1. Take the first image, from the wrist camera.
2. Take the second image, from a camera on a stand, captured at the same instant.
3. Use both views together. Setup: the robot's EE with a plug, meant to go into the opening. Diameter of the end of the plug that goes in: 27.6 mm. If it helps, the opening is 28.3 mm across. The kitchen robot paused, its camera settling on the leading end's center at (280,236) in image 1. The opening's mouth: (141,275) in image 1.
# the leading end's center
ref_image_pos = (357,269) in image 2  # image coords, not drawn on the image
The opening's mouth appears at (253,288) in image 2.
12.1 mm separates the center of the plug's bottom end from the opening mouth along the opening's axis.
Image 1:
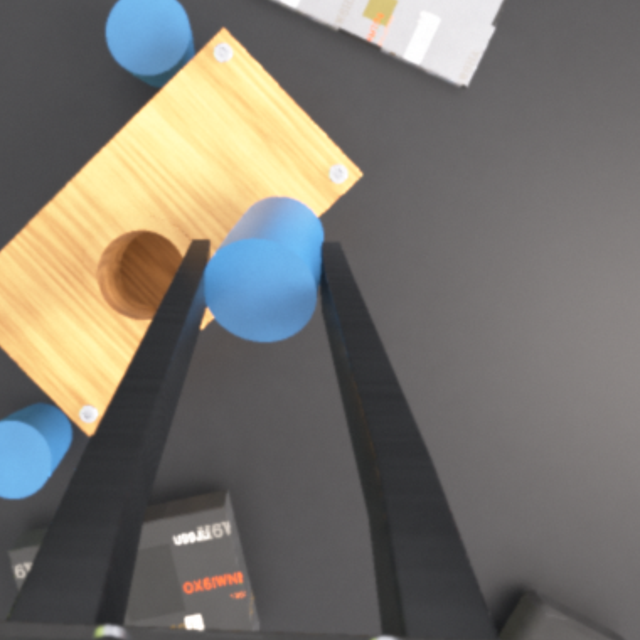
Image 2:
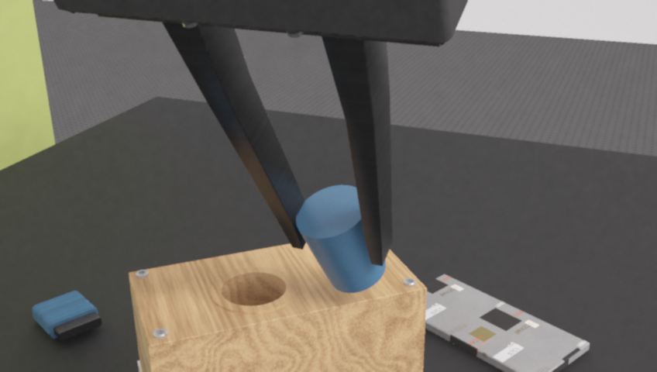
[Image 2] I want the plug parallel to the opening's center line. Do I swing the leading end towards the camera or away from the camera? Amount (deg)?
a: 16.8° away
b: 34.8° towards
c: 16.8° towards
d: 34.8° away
c
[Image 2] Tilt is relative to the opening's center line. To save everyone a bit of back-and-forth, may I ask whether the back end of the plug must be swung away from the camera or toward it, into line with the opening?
Away
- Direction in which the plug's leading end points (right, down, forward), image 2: [0.31, 0.72, 0.62]
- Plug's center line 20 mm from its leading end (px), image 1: (269,265)
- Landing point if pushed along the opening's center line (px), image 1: (280,235)
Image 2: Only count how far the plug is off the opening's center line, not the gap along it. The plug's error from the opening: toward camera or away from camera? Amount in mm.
Toward camera, 7.7 mm.
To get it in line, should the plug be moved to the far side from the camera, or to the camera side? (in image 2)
To the far side from the camera, 7.7 mm.
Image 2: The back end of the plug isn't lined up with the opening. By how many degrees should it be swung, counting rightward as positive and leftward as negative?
+18.4°
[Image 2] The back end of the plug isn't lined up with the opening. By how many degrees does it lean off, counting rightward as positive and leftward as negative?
-18.4°
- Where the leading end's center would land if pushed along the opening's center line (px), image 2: (357,294)
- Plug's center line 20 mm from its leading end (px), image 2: (342,237)
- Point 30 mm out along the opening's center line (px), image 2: (250,226)
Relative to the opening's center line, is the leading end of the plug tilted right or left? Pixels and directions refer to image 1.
Right
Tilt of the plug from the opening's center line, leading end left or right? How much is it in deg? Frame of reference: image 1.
9.4° right
